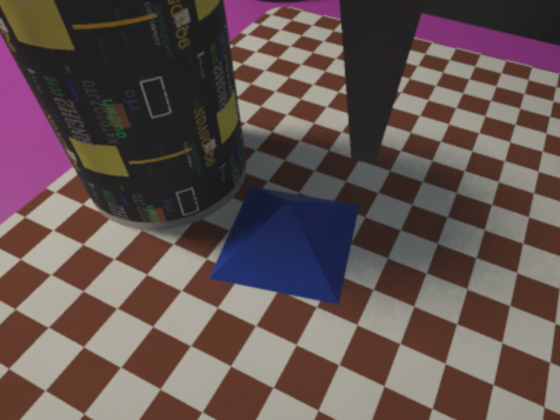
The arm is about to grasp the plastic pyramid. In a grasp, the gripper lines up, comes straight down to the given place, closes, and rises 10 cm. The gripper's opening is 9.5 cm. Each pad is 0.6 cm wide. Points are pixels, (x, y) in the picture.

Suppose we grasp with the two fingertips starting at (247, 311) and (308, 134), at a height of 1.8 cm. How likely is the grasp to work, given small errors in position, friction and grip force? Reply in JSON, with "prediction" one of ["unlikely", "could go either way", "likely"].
{"prediction": "unlikely"}
